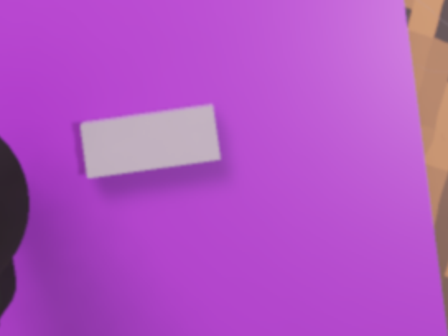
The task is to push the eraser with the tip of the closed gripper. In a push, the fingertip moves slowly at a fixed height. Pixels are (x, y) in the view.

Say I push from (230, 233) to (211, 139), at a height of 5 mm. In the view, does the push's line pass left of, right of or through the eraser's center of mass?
Right of it

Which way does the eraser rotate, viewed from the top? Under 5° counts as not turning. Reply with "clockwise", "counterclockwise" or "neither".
counterclockwise
